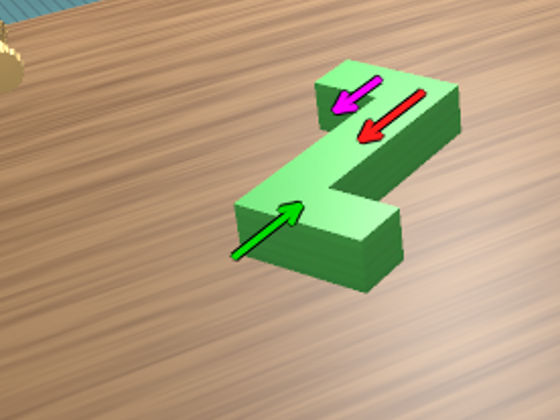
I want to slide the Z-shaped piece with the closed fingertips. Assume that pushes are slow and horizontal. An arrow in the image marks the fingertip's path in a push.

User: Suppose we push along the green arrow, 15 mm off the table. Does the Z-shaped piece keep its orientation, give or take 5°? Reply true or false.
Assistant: true
